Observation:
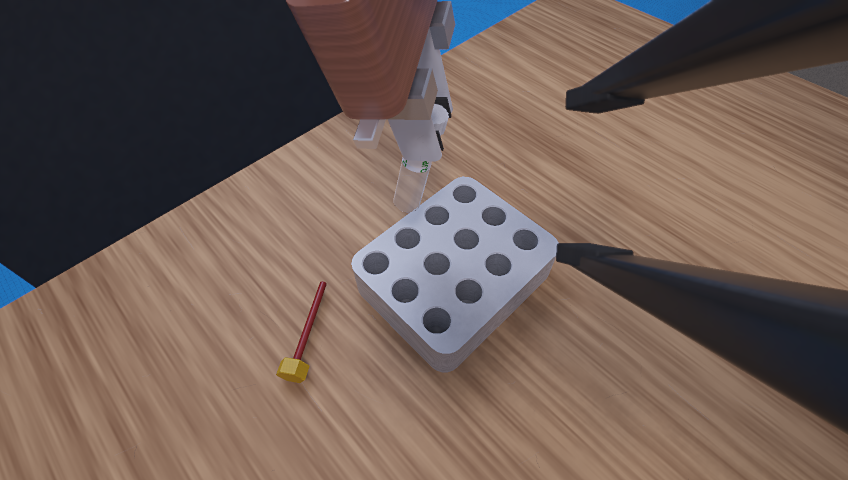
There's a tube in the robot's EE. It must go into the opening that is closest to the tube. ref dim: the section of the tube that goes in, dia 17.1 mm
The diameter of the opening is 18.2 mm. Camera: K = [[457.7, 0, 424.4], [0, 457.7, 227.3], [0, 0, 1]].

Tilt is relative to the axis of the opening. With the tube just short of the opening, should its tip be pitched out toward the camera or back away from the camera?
Back away from the camera

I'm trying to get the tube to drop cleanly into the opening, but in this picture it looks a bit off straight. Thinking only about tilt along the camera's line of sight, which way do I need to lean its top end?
Toward the camera

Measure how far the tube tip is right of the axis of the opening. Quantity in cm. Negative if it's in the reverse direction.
0.06

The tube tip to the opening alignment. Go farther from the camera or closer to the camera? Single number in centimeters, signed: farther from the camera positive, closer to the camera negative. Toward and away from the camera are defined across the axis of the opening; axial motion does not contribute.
0.59

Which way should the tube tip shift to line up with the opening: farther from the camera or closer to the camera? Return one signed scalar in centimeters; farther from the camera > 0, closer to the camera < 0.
0.59

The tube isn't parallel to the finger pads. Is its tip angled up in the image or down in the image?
Down
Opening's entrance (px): x=407, y=237
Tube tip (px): x=406, y=203
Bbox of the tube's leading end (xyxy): [394, 195, 418, 212]
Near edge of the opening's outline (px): x=408, y=248
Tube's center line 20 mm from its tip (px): x=412, y=180
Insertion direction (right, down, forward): [0.01, 0.59, 0.81]
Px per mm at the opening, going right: 1.4
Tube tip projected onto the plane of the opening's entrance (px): x=408, y=244
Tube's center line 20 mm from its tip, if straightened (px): x=404, y=182
